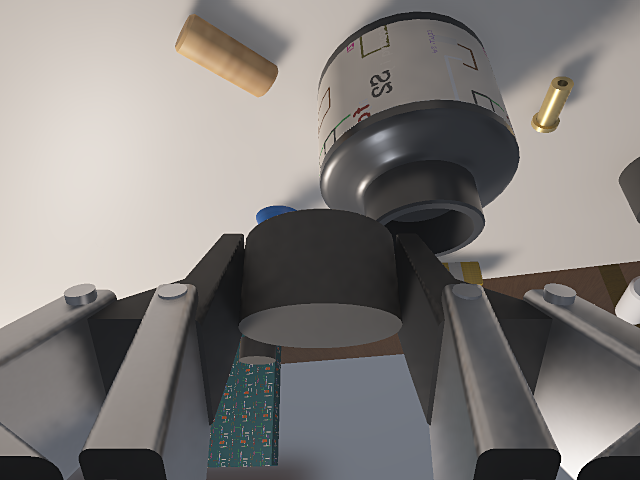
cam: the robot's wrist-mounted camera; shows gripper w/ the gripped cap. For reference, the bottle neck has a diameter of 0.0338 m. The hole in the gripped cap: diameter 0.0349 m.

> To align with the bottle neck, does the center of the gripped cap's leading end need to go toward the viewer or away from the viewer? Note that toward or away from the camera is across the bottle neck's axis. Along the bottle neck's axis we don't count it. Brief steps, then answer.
Leading end at (319, 246), bottle neck at (424, 235)
Gap along the axis ≈ 8.5 mm
Pushed straight on, it lands at (318, 219)
Its miss has a component of 26.4 px toward the viewer
Scale that way ≈ 1.82 px/mm
Offset = 26.4 / 1.82 = 14.5 mm
Answer: away
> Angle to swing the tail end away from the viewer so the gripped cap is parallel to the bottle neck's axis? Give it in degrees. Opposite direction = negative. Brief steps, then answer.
If it were straight, the gripped cap would be seen about 62° from end-on
It's seen about 63° from end-on
Its tail end leans 63 - 62 = 1° away from the viewer, so its leading end points toward the viewer
Answer: -1
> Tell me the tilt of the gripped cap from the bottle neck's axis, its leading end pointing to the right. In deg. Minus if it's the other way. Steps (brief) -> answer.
Leading end at (319, 246)
20 mm back along its center line: (320, 322)
If it were straight, that would be at (320, 321)
The difference has a component of 0.9 px to the left
At about 4.19 px/mm, that's 0.9 / 4.19 = 0.2 mm
Its tail end leans asin(0.2 / 20) = 1° that way, so its leading end points to the right
Answer: 1
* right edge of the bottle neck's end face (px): (482, 229)
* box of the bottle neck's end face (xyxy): [369, 203, 483, 259]
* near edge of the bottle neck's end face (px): (428, 204)
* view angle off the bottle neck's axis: 61 degrees
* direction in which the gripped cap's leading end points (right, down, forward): [-0.01, -0.88, 0.47]
